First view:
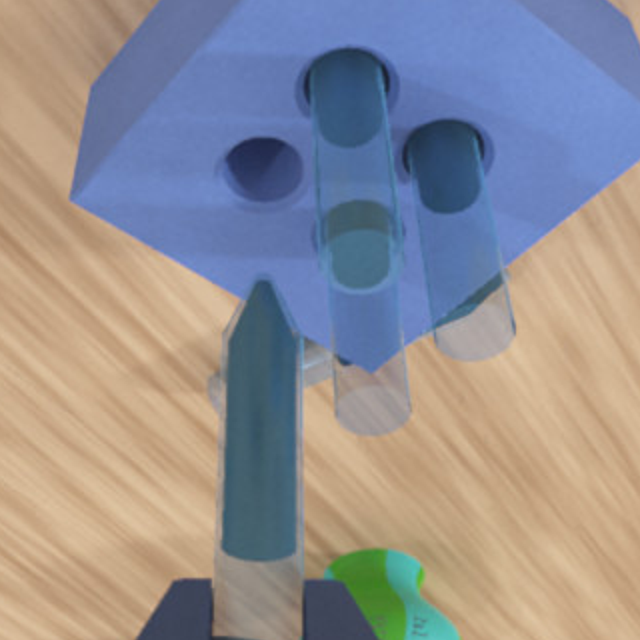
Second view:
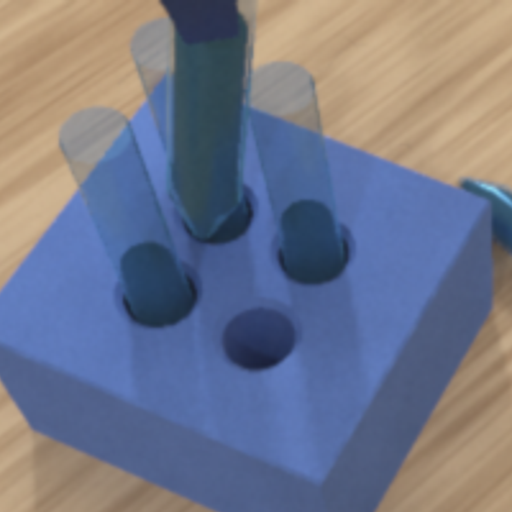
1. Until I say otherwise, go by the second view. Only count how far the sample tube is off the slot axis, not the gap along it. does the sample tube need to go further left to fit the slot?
no
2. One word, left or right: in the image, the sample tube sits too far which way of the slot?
left
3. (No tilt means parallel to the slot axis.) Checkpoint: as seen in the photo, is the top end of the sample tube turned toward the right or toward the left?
right
